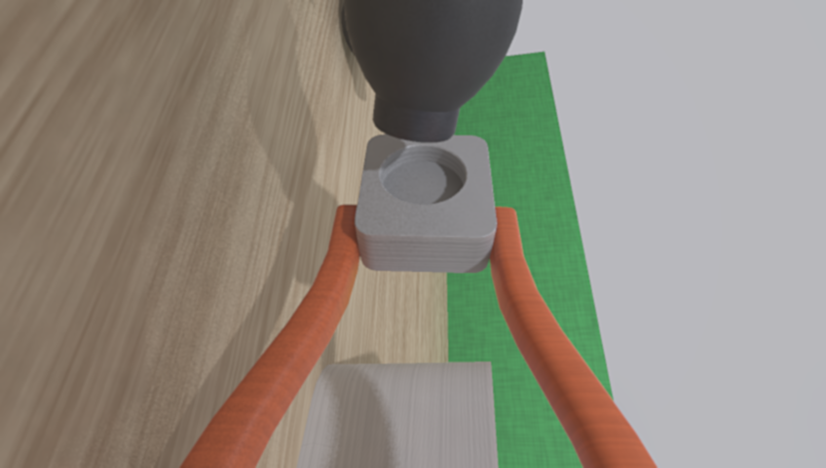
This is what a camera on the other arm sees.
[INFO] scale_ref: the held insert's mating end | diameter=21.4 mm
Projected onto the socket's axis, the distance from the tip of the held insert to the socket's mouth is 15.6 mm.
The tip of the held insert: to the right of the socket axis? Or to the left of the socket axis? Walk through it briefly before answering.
Tip at [413, 128], socket at [423, 172]
Gap along the axis ≈ 15.6 mm
Pushed straight in, it lands at [413, 173]
Its miss has a component of 9.3 px to the left
Scale that way ≈ 3.52 px/mm
Offset = 9.3 / 3.52 = 2.6 mm
So: left
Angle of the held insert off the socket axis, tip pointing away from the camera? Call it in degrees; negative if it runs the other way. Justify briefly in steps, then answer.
If it were straight, the held insert would be seen about 53° from end-on
It's seen about 72° from end-on
Its back end leans 72 - 53 = 19° further from the camera, so its tip points nearer to the camera
So: -19
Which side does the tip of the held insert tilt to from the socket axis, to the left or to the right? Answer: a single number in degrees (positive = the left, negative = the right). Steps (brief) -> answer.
Tip at [413, 128]
20 mm back along its center line: [426, 45]
If it were straight, that would be at [412, 53]
The difference has a component of 13.7 px to the right
At about 4.41 px/mm, that's 13.7 / 4.41 = 3.1 mm
Its back end leans asin(3.1 / 20) = 9° that way, so its tip points to the left
So: +9
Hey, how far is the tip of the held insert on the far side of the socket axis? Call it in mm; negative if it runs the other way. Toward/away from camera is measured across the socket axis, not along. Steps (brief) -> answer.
Tip at [413, 128], socket at [423, 172]
Gap along the axis ≈ 15.6 mm
Pushed straight in, it lands at [413, 173]
Its miss has a component of 0.8 px nearer to the camera
Scale that way ≈ 2.42 px/mm
Offset = 0.8 / 2.42 = 0.3 mm
So: -0.3
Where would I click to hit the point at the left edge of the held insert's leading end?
[374, 122]
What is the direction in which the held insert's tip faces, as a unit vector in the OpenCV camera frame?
[-0.15, 0.85, 0.51]
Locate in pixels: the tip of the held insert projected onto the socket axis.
[423, 127]
